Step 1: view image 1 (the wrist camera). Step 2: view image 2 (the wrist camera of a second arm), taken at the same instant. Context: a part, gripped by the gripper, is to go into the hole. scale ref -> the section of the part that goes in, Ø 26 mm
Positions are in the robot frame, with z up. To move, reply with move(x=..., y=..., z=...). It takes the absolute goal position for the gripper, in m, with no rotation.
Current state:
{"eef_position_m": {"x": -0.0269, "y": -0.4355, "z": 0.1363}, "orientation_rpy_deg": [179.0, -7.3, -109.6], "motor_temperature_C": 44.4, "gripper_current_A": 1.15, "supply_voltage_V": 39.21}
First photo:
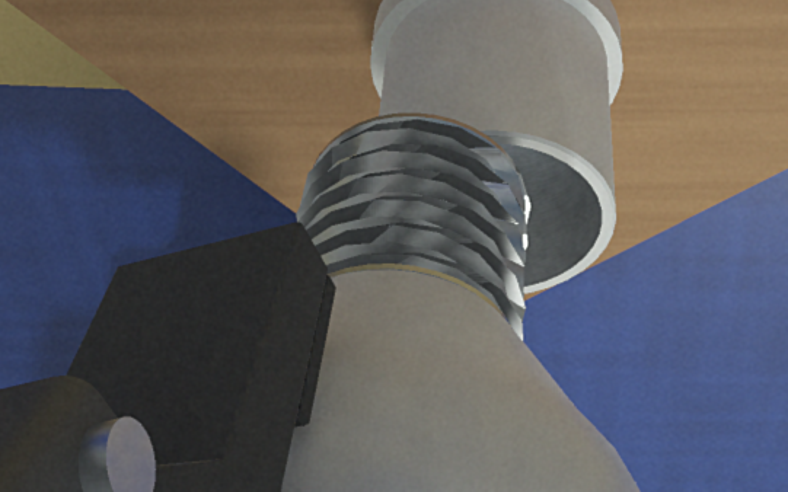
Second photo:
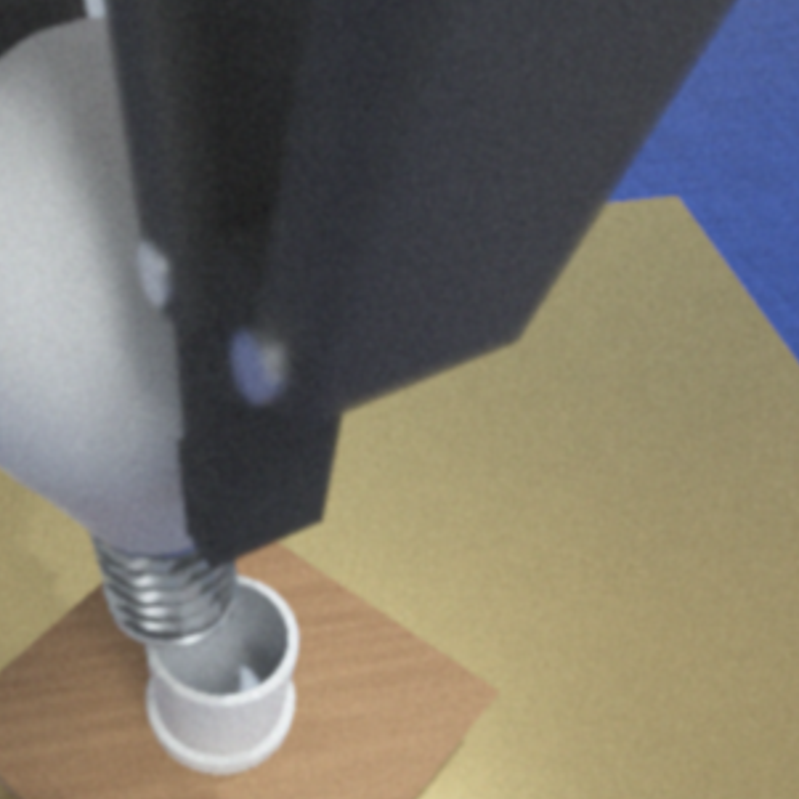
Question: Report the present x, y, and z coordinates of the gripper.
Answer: {"x": -0.0269, "y": -0.4355, "z": 0.1363}
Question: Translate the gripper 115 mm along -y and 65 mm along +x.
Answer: move(x=0.0381, y=-0.5505, z=0.1363)
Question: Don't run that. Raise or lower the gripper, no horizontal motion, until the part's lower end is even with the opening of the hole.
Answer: move(x=-0.0269, y=-0.4355, z=0.1331)
